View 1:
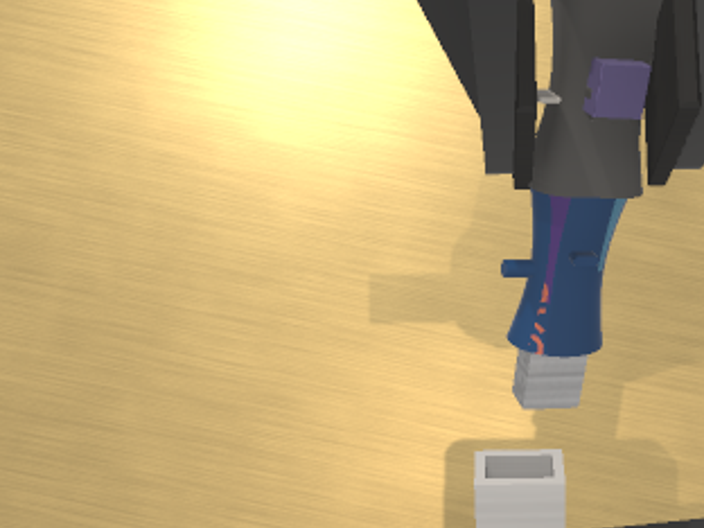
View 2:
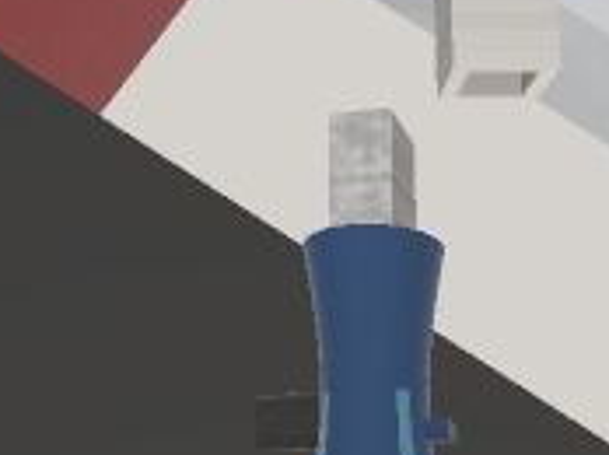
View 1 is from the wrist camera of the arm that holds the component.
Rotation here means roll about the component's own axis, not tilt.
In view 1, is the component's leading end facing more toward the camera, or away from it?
away
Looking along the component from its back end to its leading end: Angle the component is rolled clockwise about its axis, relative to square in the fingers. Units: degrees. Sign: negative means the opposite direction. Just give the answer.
-17
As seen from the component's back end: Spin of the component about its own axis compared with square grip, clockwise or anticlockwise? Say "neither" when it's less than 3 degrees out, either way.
anticlockwise
